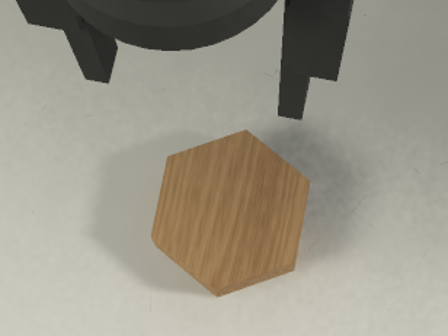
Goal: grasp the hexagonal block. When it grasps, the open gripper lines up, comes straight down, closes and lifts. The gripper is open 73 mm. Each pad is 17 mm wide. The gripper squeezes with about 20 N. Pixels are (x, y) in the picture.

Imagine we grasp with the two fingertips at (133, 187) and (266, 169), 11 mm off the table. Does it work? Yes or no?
No
